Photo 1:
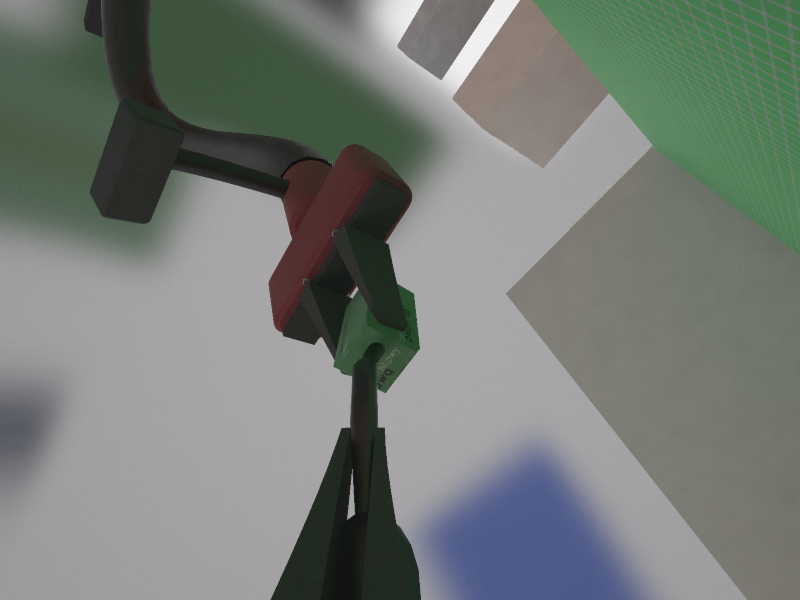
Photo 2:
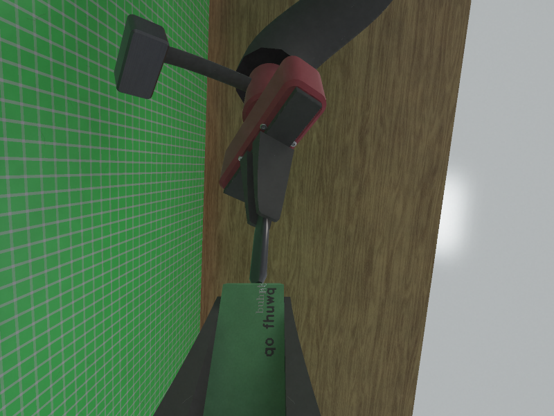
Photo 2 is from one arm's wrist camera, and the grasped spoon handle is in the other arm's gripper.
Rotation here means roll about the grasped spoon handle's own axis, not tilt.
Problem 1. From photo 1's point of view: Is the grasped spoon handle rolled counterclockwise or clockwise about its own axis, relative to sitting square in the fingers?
counterclockwise

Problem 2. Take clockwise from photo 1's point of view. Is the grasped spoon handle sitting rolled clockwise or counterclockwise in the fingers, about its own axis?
counterclockwise

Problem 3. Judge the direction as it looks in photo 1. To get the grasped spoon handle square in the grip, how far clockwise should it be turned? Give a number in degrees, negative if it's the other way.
13
